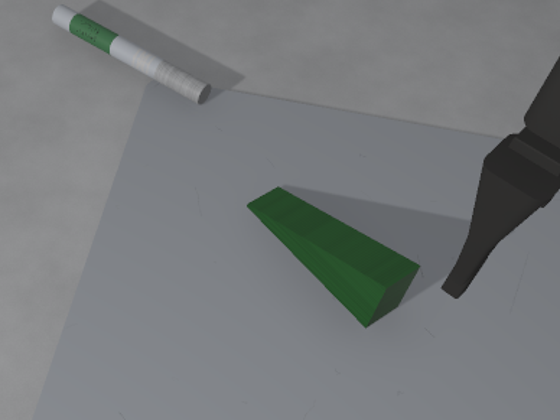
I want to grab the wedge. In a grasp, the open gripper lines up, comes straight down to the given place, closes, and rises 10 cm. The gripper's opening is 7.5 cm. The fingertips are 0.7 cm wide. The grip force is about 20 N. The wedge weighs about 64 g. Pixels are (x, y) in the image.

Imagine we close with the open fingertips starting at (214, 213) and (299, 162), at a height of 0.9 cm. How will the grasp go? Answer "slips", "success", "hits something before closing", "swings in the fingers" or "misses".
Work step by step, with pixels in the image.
Way in: clear.
Between the pads: nothing. They close 0.6 cm short of it.
Answer: misses
